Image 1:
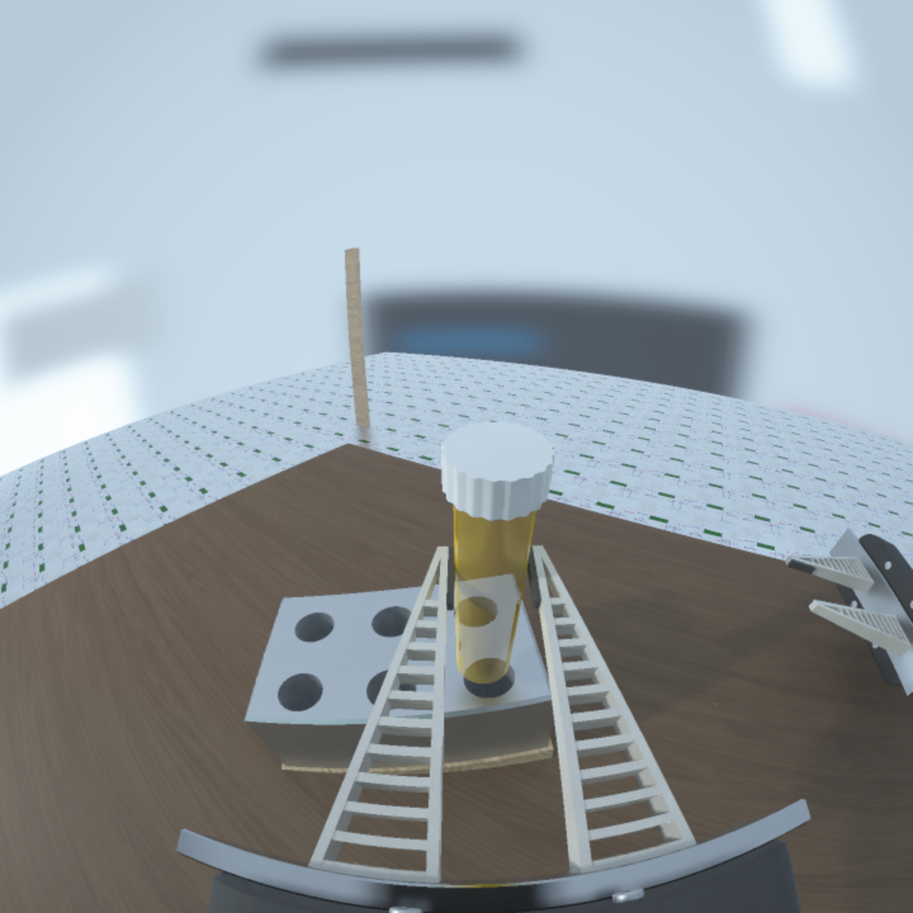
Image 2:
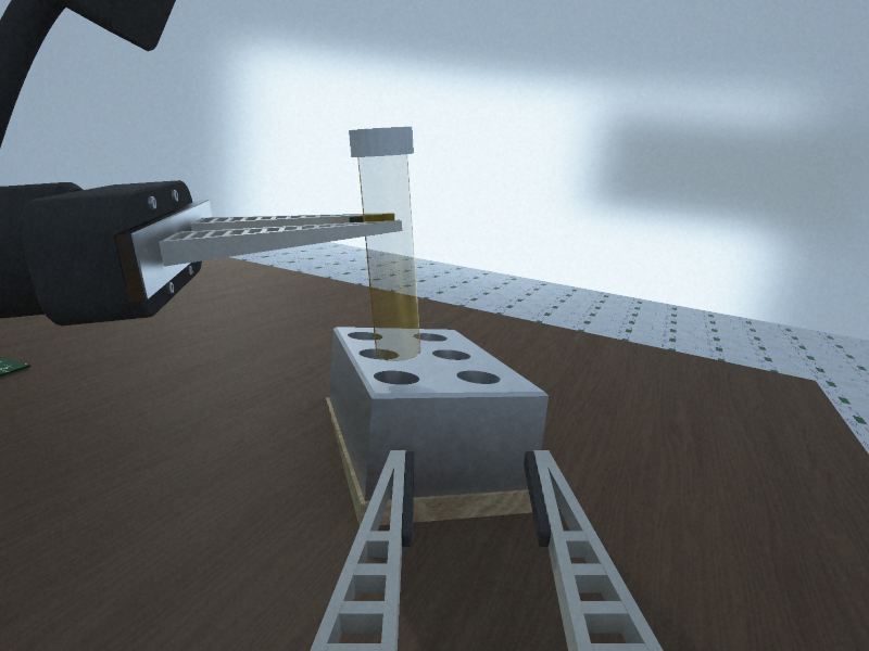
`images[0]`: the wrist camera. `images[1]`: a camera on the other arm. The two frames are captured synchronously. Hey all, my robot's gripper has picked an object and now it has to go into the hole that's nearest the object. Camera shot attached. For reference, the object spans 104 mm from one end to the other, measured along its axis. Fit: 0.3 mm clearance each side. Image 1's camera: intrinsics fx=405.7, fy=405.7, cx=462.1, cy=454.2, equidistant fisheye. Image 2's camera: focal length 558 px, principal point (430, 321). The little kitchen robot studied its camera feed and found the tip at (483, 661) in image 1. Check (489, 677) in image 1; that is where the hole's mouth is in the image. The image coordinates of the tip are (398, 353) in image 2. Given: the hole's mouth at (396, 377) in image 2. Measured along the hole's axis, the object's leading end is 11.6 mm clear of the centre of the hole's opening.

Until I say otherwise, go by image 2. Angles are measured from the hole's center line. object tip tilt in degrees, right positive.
9
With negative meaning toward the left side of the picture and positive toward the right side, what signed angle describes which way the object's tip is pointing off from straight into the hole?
+9°
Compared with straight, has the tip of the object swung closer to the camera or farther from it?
farther
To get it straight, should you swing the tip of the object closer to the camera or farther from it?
closer
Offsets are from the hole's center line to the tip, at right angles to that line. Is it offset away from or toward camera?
Away
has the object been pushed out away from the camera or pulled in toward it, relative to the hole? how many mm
pushed out away from the camera, 2.0 mm
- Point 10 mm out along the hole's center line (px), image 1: (488, 664)
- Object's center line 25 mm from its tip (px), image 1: (485, 630)
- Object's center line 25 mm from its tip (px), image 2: (394, 304)
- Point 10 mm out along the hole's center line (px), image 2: (398, 357)
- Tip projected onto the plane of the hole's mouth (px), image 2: (396, 376)
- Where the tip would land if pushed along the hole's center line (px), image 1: (484, 677)
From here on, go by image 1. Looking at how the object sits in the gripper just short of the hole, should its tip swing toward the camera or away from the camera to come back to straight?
Its tip should swing 10° toward the camera.
